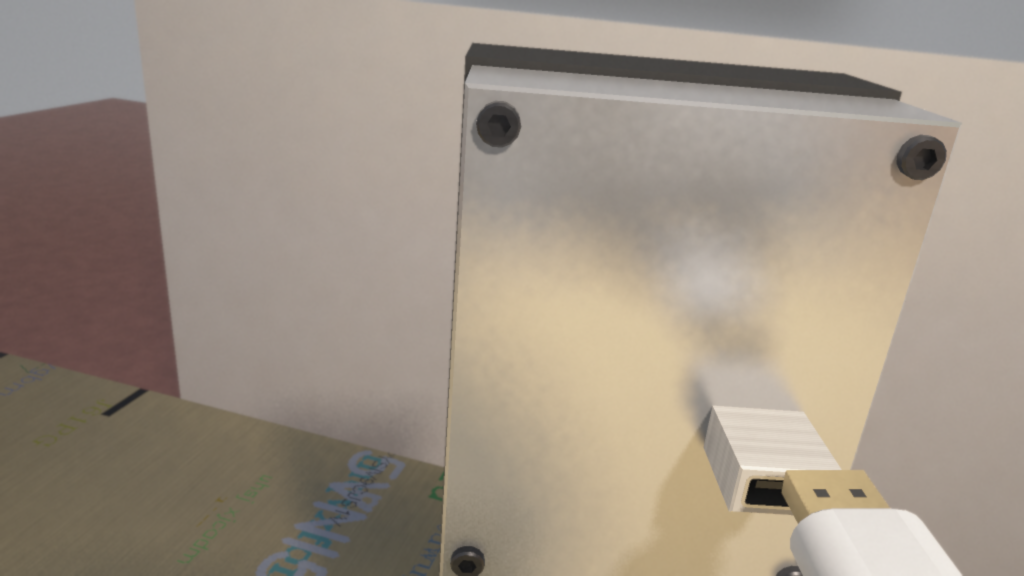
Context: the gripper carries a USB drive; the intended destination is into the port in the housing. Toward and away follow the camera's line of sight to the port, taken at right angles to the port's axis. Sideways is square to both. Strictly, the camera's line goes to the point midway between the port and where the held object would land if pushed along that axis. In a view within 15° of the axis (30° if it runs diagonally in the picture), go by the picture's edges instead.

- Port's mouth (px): [786, 493]
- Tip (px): [822, 480]
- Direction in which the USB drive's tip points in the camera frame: [0.00, -0.40, 0.92]
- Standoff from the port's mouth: 3.5 mm
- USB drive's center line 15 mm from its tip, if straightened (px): [864, 551]
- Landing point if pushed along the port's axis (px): [813, 466]
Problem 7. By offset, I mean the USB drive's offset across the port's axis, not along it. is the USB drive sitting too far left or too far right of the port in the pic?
too far right
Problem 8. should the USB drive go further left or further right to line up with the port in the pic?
further left
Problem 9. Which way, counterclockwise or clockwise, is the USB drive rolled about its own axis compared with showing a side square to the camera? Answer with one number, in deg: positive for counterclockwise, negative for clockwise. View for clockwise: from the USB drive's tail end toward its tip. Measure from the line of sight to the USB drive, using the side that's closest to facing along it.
-33
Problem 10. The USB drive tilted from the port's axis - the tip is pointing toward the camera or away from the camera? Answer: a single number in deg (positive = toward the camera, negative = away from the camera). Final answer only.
0
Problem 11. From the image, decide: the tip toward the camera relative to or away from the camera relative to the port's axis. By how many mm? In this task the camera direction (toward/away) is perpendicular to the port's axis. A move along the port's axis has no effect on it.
Toward, 2.6 mm
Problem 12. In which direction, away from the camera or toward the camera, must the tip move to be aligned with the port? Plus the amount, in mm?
Away, 2.6 mm
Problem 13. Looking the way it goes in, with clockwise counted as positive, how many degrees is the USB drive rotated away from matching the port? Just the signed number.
-4
